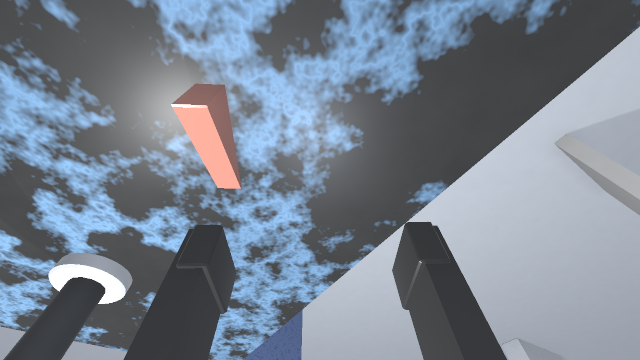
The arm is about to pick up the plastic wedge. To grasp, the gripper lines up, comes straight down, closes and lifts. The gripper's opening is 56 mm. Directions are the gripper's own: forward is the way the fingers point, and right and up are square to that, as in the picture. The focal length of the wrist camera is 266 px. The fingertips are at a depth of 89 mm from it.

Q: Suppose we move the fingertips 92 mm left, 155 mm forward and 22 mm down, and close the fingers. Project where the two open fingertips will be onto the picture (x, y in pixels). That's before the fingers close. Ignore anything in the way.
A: (171, 121) and (237, 120)

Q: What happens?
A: It's held firmly, and lifts cleanly.
